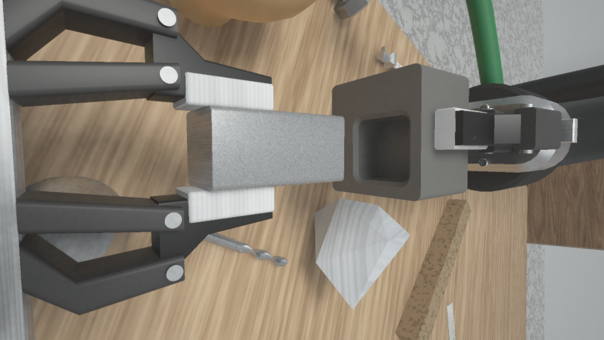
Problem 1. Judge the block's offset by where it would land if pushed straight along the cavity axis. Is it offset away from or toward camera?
Away

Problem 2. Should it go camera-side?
Yes.

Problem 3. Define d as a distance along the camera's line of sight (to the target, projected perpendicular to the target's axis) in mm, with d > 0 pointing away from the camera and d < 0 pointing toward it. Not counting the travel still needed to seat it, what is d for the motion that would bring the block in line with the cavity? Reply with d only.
-6.4
